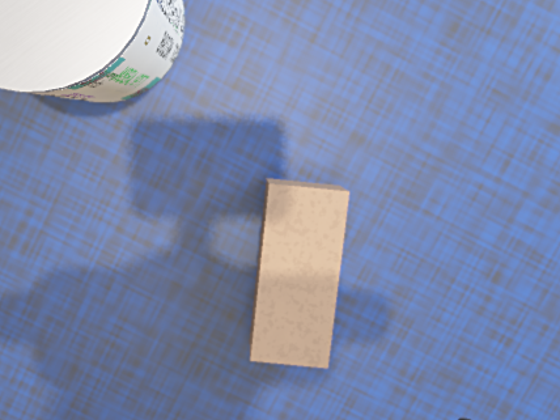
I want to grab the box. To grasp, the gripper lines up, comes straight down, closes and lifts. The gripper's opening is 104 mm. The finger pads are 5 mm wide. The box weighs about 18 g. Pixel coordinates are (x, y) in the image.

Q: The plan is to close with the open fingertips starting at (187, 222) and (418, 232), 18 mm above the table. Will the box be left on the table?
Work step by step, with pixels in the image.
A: Way in: clear.
The fingers overlap it by 8 mm from their tips.
Width at the pads: 34 mm
Once gripped, the pads press on it head-on.
Weight: about 18 g
Center of mass: (296, 270), 21 mm horizontally from the middle of where it's gripped
The pads can hold that.
Answer: No.
